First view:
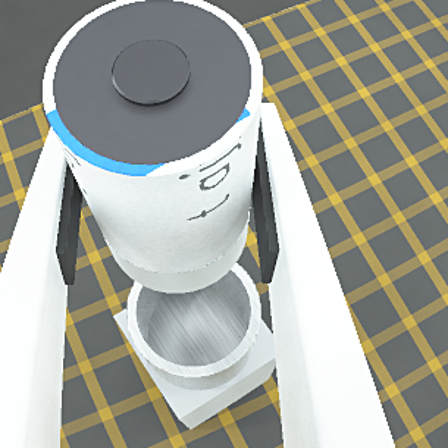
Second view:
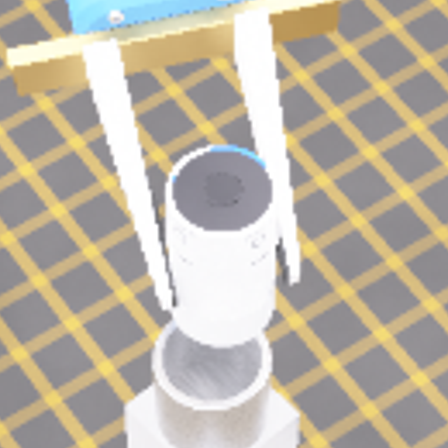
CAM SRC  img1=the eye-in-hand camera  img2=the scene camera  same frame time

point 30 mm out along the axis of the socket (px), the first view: [188, 283]
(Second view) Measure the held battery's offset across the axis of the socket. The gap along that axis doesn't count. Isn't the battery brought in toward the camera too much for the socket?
Yes
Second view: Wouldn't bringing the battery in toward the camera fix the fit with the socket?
No
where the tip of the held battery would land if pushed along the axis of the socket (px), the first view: [187, 283]
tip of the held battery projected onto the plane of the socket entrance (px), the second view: [221, 378]
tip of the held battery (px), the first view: [177, 225]
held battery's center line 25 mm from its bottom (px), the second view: [222, 259]
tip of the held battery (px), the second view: [221, 302]
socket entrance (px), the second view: [212, 357]
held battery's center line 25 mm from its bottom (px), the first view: [168, 179]
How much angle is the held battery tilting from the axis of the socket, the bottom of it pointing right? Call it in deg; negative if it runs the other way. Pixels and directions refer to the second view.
0
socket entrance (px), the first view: [193, 310]
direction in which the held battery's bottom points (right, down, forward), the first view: [0.00, 0.50, 0.86]
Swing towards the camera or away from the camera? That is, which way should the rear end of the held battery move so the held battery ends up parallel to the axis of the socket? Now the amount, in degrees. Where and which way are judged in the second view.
0 deg
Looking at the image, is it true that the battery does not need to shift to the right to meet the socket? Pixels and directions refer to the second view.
Yes
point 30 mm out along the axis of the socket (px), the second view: [212, 311]
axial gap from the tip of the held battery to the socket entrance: 48.4 mm
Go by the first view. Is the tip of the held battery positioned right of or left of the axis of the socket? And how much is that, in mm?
0.2 mm left
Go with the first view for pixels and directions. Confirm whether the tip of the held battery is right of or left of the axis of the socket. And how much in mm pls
0.2 mm left
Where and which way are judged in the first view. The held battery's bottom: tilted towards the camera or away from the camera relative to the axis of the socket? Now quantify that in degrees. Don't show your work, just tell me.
0 deg
